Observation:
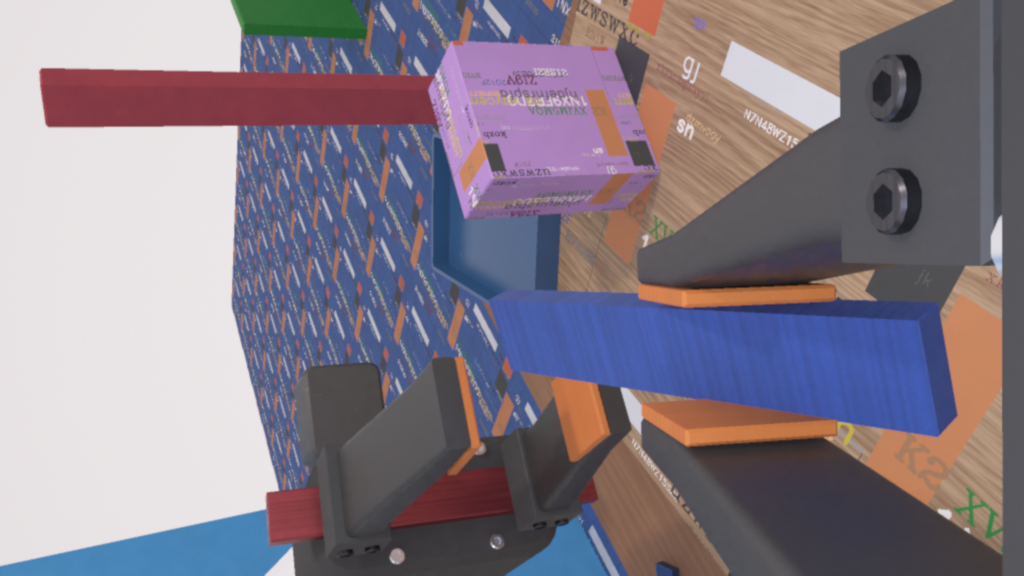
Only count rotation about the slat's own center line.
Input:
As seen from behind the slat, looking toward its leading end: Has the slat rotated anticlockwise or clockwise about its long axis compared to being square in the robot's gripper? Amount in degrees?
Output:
19° anticlockwise
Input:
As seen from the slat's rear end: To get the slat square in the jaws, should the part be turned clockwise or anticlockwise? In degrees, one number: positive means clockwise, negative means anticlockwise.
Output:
19
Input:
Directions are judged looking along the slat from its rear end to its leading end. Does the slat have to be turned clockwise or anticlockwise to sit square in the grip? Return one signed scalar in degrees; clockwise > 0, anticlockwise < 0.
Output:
19
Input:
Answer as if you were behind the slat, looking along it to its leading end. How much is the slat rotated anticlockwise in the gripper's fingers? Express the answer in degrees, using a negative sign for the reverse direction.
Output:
19
